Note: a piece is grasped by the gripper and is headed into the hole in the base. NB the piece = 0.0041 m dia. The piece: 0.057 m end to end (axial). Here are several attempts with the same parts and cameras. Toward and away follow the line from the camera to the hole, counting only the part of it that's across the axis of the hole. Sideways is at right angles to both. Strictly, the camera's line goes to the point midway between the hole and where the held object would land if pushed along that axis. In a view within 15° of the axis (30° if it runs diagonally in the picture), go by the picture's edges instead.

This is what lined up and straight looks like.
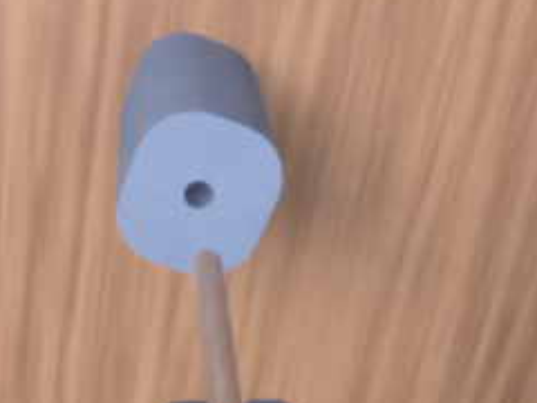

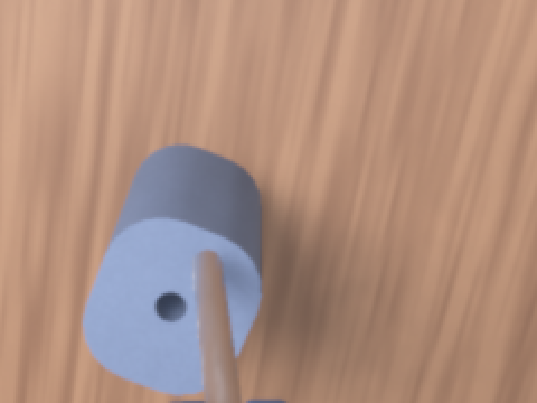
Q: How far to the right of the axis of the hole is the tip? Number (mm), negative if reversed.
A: 3.9
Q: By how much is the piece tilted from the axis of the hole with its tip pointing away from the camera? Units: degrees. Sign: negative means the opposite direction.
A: -6
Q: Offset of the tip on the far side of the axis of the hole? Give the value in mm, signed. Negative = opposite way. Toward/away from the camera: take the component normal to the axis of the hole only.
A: -8.6
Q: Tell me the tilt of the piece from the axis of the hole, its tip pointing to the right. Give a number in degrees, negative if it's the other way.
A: -7

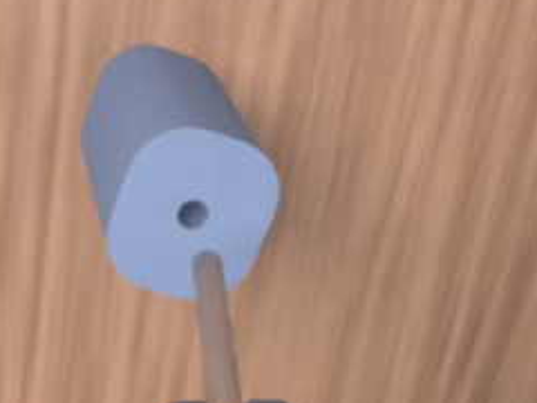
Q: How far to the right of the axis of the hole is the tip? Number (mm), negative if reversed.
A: -0.8
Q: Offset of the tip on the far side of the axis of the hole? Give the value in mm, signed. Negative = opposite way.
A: 1.0
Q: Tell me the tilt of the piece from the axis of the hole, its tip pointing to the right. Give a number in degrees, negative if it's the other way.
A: 7

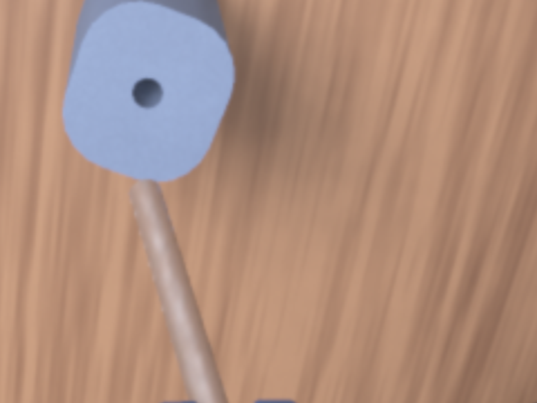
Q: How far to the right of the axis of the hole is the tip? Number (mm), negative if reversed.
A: -0.8
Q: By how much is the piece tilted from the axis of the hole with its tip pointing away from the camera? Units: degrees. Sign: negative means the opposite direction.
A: -19
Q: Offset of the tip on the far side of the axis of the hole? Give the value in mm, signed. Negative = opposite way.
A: 3.4
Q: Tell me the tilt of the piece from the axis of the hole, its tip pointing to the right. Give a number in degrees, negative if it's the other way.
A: -11

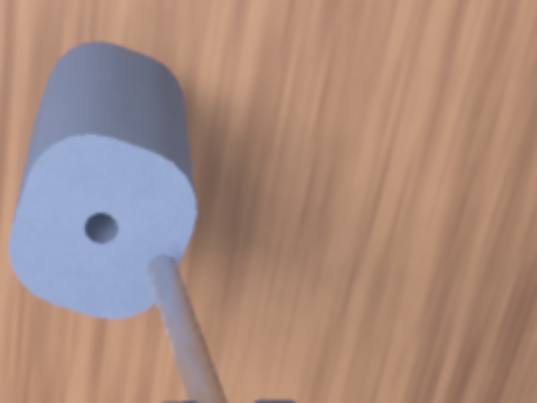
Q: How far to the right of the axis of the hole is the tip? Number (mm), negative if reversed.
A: 8.1
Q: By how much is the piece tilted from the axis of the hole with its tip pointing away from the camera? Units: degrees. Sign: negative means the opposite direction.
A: 1
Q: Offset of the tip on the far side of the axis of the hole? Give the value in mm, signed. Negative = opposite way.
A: 4.9
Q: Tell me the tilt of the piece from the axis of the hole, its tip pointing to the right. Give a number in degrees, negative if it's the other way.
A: -7

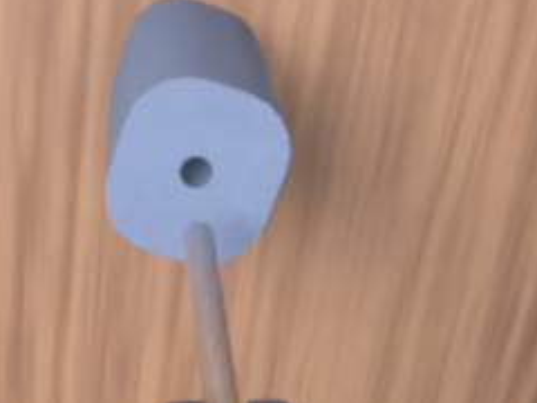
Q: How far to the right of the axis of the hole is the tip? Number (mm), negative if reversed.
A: -0.7
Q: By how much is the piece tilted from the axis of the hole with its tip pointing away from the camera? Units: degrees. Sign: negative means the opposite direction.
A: -7
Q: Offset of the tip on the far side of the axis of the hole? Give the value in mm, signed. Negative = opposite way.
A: 5.4
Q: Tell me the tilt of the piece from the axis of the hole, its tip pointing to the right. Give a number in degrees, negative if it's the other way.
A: -1

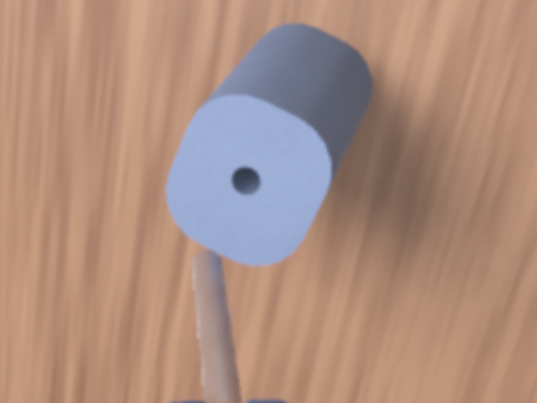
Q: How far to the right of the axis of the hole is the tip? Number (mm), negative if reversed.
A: 0.1
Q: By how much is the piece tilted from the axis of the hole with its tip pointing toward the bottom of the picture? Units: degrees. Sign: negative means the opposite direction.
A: -1
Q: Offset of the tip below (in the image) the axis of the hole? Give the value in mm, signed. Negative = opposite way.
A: 2.9
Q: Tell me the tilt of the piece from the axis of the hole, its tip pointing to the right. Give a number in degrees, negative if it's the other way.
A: -18

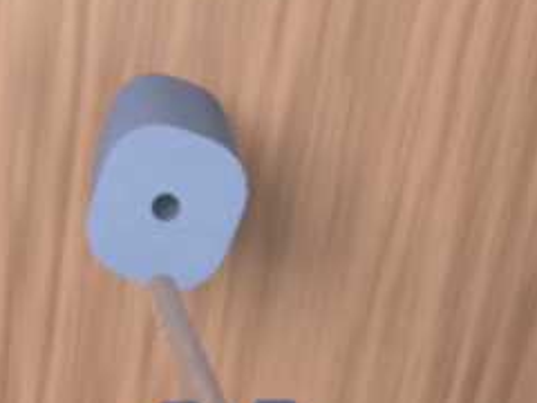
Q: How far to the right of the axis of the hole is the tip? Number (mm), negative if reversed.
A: -1.5
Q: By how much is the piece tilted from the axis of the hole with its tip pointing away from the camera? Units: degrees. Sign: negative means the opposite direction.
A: -2
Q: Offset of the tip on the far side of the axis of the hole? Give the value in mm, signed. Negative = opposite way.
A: 2.6
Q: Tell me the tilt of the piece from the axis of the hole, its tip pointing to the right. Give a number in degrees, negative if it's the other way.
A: -8
